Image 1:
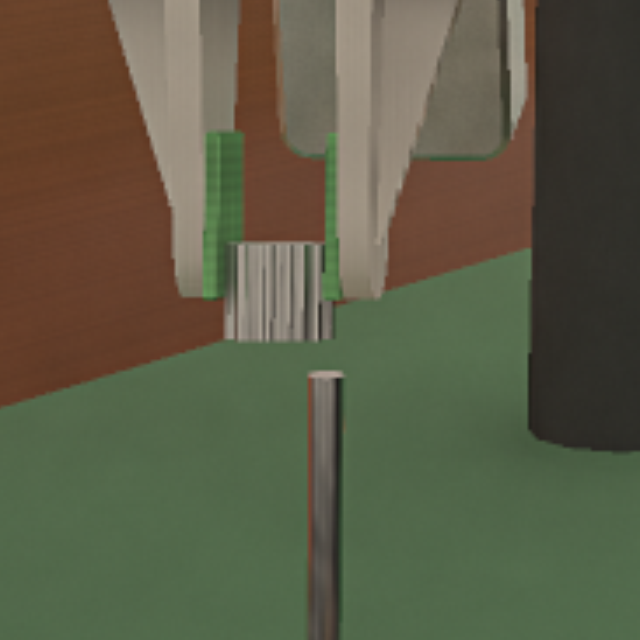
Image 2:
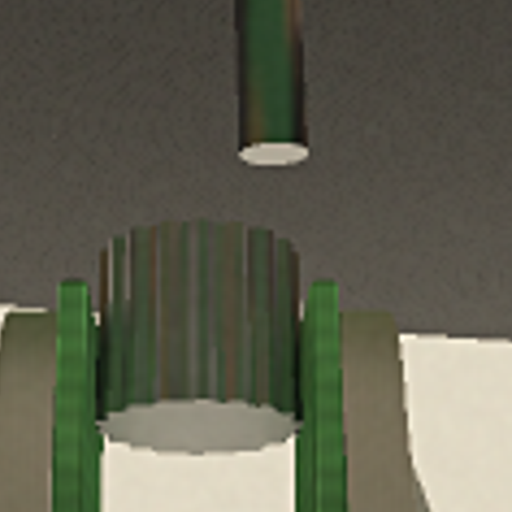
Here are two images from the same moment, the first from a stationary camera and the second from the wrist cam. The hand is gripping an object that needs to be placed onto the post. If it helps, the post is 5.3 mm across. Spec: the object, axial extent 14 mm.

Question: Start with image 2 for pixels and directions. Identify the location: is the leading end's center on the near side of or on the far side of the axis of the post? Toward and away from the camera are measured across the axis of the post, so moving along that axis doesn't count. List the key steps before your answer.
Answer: Image 2: leading end at [199, 259], post at [273, 154]
Image 1: leading end at [279, 338], post at [326, 374]
Let g be the gap along the axis, d the offset away from image 2's camera, and s the offset to the right in image 2
s ≈ -6.0 mm
In image 2 it looks 8.1 mm out along the axis: 0.95 g + 0.32 d + 0.01 s = 8.1
In image 1 it looks 5.4 mm out along the axis: 0.98 g - 0.22 d - 0.03 s = 5.4
Solving: g = 6.6 mm, d = 5.8 mm
Final answer: Far side
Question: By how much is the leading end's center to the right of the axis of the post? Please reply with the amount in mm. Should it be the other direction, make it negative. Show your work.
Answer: Leading end at [199, 259], post at [273, 154]
Gap along the axis ≈ 6.7 mm
Pushed straight on, it lands at [197, 179]
Its miss has a component of 77.3 px left
Scale that way ≈ 12.77 px/mm
Offset = 77.3 / 12.77 = 6.1 mm
Final answer: -6.1
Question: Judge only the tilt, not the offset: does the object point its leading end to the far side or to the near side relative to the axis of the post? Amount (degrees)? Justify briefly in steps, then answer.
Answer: If it were straight, the object would be seen about 76° from end-on
It's seen about 67° from end-on
Its back end leans 76 - 67 = 9° to the near side, so its leading end points to the far side
Final answer: Far side, 9°
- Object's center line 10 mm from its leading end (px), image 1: [280, 270]
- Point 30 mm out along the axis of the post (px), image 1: [327, 175]
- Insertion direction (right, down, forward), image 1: [-0.03, 0.99, 0.11]
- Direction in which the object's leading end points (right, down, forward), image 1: [-0.01, 1.00, -0.04]
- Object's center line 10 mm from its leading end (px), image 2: [199, 380]
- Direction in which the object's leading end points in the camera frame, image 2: [0.00, -0.94, 0.35]
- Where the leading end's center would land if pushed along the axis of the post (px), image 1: [279, 382]
